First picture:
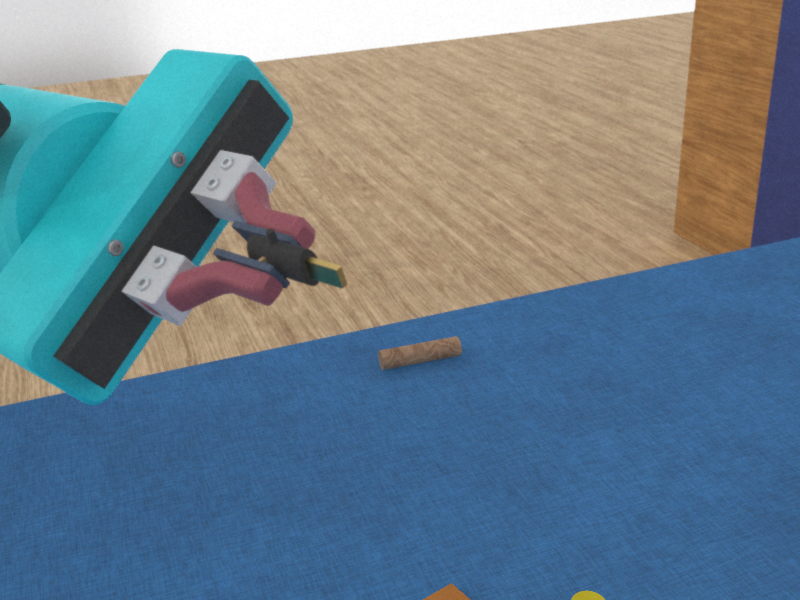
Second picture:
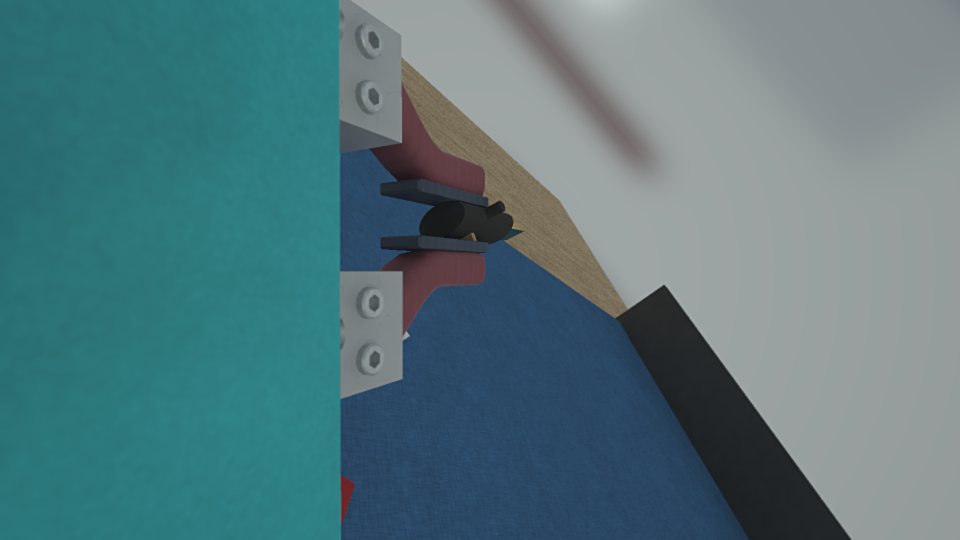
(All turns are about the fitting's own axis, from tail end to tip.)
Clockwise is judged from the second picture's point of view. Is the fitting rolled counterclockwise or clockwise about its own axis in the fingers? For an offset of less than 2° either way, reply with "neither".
counterclockwise
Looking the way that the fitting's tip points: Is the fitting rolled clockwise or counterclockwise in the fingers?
counterclockwise
